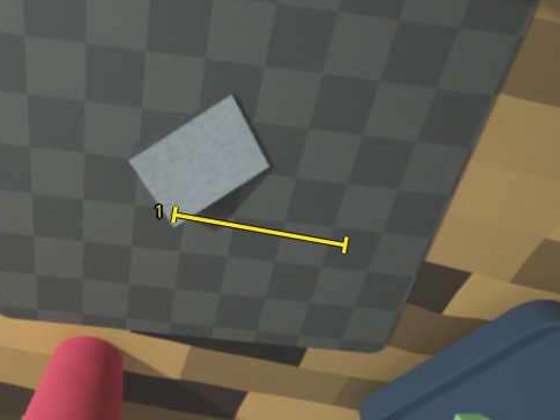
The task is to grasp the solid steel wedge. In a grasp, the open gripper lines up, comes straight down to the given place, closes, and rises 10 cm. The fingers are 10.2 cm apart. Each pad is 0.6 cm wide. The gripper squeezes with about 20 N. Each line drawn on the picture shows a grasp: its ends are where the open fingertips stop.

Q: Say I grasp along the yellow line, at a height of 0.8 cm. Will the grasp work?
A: No.
